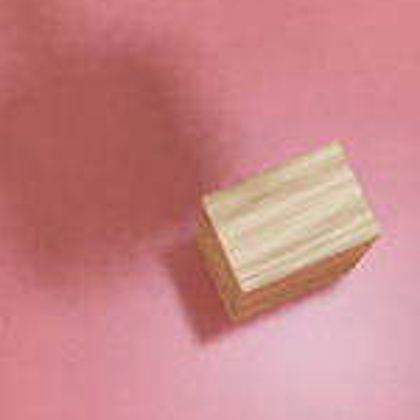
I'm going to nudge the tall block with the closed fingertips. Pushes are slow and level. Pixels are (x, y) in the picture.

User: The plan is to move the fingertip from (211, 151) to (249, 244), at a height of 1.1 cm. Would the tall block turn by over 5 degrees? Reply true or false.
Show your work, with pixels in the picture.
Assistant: In the picture, it goes mostly down.
The center of mass is at (281, 238). Projected to the push's height, it's at (275, 251).
The push's line passes left of the center of mass.
Pushing down, left of the center of mass, turns it counterclockwise.
Answer: true
